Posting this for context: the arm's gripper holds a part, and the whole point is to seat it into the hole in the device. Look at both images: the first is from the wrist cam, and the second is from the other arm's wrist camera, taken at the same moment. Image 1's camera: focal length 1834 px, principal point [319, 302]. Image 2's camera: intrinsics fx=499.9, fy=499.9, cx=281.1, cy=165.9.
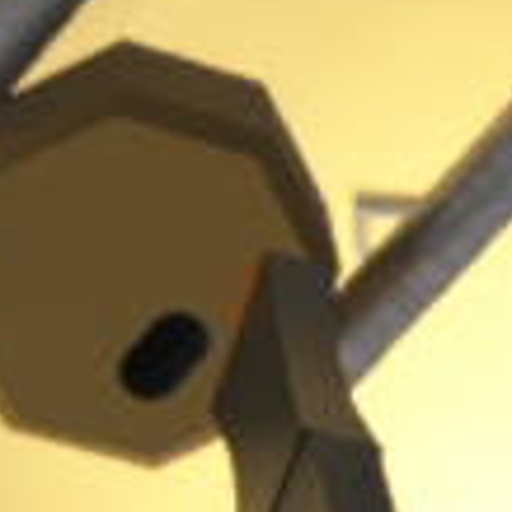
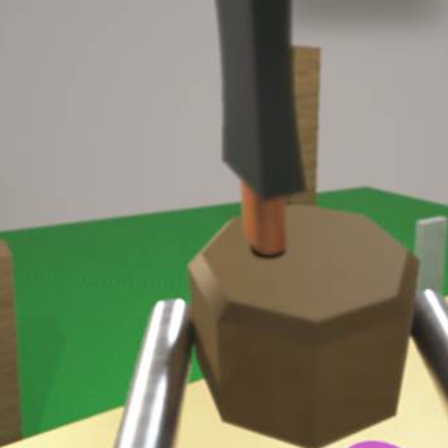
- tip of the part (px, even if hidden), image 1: [262, 294]
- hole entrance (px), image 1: [163, 356]
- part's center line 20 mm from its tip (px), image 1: [279, 385]
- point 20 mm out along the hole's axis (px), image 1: [160, 442]
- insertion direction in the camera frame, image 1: [-0.06, -0.35, 0.93]
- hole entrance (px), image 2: [268, 242]
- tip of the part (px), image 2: [264, 239]
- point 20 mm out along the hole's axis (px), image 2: [267, 135]
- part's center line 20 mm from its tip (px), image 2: [256, 106]
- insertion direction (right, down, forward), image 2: [0.00, 0.92, 0.39]
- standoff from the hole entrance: 8.7 mm
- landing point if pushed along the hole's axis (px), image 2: [265, 288]
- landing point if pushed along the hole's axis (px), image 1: [259, 262]

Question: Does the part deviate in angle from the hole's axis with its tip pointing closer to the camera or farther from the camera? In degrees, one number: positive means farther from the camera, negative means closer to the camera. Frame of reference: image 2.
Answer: 0

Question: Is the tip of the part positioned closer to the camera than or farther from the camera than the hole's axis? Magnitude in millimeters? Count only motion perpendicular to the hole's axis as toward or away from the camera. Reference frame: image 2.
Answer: 13.4 mm closer

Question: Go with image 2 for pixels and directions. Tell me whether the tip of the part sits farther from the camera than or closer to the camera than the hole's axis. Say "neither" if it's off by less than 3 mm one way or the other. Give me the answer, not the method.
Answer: closer

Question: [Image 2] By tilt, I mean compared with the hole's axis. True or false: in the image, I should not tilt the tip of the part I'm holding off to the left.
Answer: False

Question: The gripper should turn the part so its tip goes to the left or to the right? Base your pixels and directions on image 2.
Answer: So the tip goes to the left.

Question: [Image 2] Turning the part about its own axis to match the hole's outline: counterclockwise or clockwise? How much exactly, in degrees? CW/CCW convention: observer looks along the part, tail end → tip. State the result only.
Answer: 22° clockwise

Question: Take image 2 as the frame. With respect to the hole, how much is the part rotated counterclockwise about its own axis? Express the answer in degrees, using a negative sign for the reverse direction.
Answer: 22

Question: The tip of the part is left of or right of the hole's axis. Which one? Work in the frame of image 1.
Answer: right

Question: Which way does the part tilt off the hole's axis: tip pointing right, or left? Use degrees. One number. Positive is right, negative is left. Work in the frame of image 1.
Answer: -2
